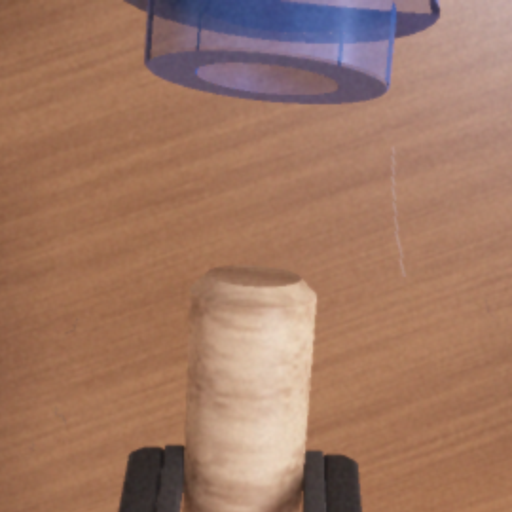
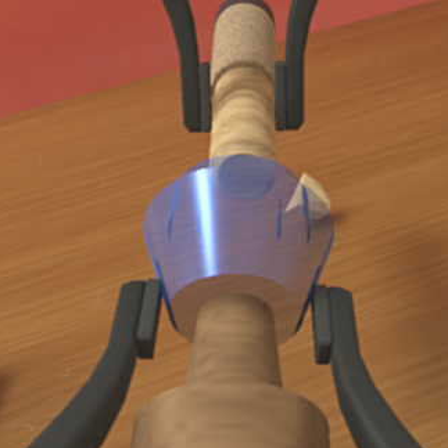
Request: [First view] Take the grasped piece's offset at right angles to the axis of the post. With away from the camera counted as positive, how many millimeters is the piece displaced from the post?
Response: -6.9 mm
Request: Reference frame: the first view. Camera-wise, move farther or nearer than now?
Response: Farther
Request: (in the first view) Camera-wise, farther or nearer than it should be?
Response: Nearer
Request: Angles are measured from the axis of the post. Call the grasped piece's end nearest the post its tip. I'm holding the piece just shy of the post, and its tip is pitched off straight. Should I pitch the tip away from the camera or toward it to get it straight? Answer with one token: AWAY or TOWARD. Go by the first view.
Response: AWAY
